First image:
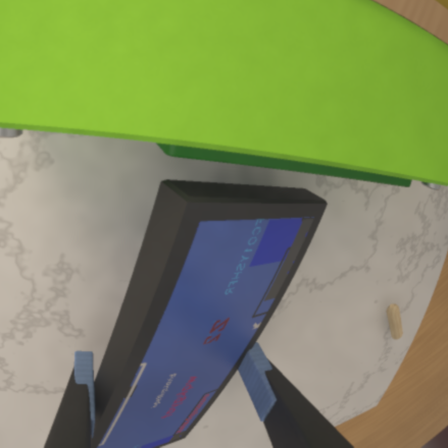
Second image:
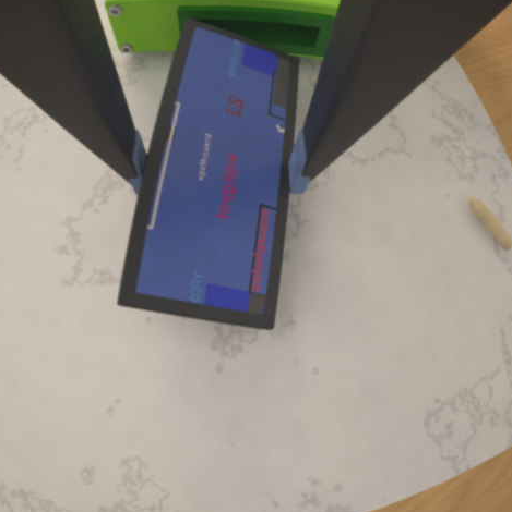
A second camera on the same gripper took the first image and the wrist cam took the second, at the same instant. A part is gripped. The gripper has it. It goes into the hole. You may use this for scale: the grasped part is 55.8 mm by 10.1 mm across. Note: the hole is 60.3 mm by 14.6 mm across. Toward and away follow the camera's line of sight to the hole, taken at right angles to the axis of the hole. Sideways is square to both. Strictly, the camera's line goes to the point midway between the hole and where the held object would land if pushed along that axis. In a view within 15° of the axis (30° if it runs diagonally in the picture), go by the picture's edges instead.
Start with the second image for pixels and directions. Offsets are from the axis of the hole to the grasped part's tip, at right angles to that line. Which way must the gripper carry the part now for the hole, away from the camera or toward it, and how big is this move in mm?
Away from the camera, 0.8 mm.

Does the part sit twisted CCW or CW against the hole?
It sits twisted 20.1° CW.

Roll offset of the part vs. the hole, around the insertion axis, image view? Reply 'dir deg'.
cw 20.1

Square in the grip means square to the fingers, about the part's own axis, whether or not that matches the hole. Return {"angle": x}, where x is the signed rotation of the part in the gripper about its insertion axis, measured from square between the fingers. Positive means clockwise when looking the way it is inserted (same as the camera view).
{"angle": 19.8}

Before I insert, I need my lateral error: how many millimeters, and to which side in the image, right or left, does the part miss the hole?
6.5 mm, left

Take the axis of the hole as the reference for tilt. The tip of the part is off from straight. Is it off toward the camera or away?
toward

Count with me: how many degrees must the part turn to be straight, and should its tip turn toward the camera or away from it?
1.7 degrees, away from the camera.

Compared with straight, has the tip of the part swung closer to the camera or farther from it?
closer

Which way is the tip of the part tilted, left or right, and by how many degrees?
Right, 5.7 degrees

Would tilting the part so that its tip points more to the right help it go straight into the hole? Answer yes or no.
no
